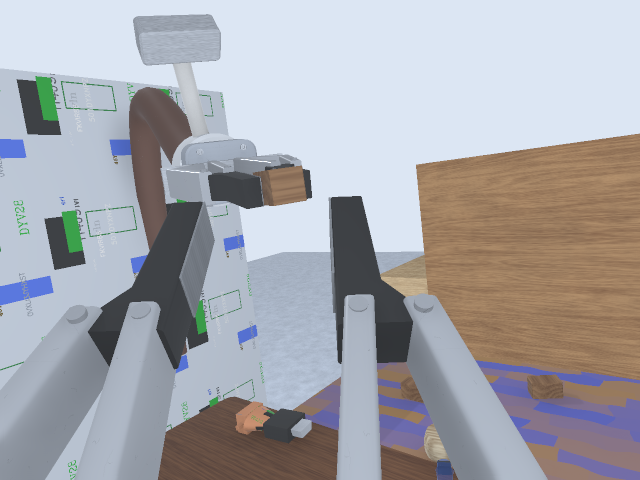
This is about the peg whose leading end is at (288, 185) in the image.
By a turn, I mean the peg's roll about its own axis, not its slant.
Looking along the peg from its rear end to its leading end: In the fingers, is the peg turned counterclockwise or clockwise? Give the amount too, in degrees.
0 degrees
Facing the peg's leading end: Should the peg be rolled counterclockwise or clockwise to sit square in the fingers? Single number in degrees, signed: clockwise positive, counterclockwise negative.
0
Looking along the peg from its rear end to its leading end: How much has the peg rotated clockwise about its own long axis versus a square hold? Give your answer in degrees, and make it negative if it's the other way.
0
